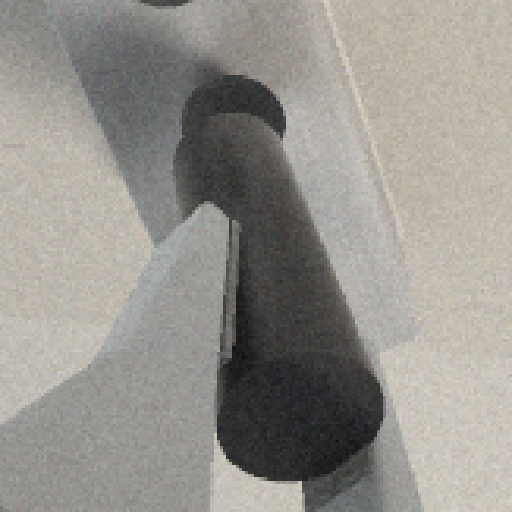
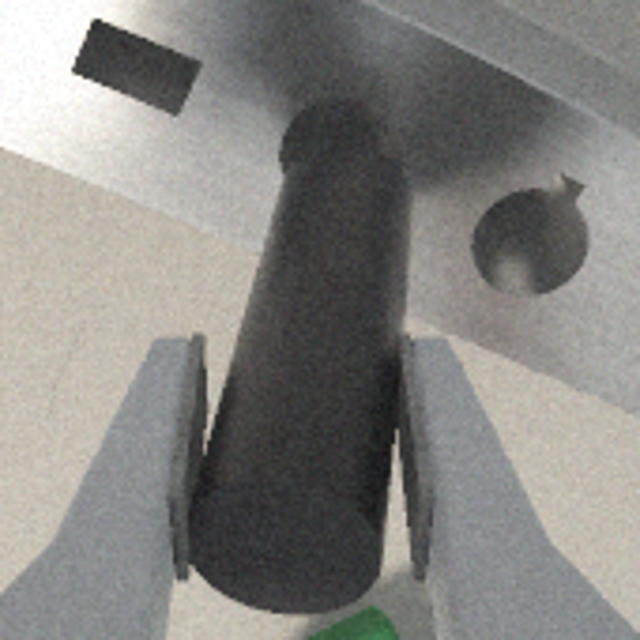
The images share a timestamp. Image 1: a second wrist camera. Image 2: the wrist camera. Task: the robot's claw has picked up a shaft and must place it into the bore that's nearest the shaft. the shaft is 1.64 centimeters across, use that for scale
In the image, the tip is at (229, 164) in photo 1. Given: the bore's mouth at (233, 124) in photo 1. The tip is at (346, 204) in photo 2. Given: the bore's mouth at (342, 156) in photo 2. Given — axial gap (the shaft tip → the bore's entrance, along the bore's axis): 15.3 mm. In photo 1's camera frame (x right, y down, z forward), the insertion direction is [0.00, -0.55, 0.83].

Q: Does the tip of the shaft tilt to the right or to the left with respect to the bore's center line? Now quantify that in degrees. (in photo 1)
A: Left, 9.2°
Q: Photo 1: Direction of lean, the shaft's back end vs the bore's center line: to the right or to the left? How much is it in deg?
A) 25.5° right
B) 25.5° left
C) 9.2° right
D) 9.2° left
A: C
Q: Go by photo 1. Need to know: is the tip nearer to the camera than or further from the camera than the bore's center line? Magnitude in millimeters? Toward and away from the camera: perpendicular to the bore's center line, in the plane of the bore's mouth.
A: 0.0 mm
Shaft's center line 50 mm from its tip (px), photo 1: (291, 384)
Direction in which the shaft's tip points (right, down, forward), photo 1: [-0.16, -0.56, 0.81]
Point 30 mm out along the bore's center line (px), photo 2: (351, 261)
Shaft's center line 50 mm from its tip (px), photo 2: (291, 503)
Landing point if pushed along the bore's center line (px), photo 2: (342, 156)
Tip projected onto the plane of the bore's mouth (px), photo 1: (233, 124)
